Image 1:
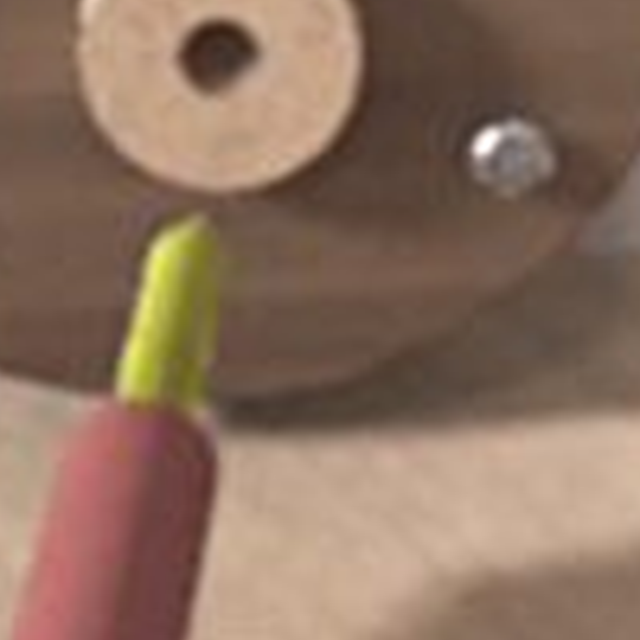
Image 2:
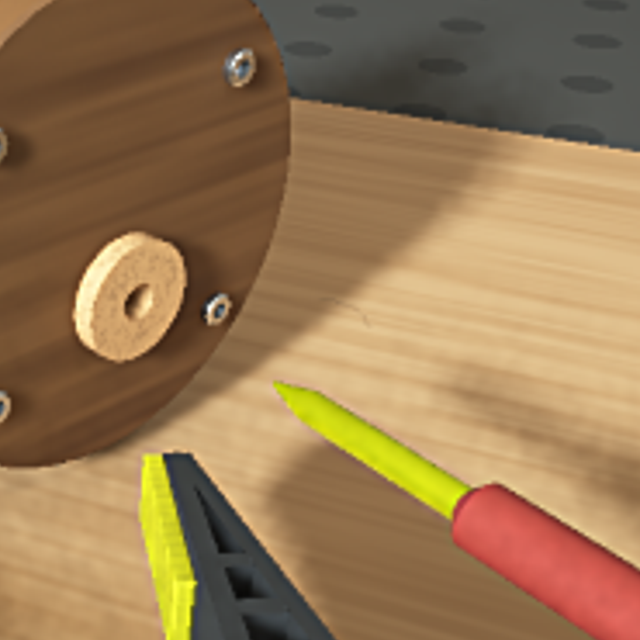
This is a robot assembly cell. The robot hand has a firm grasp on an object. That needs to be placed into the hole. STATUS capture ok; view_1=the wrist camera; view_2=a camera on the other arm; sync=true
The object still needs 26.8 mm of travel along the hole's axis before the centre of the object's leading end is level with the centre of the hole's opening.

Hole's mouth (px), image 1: (219,58)
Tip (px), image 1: (200,220)
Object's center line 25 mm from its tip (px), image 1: (157,401)
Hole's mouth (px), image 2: (138,302)
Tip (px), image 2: (274,383)
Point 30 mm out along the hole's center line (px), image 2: (300,390)
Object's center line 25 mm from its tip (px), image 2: (422,478)
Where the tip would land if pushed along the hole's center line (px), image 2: (131,304)
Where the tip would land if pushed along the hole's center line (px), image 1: (199,58)

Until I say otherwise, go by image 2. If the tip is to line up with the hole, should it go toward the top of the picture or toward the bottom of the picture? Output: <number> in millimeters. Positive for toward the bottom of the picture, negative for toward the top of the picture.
-0.8

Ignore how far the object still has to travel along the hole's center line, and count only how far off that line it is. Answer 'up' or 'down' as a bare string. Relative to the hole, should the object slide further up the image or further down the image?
up

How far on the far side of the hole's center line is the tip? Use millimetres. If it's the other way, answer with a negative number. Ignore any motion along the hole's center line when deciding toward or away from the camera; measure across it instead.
-1.1

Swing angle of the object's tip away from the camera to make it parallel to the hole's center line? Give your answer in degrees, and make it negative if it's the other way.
-5

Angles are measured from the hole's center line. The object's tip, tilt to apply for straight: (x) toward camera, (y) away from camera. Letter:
x
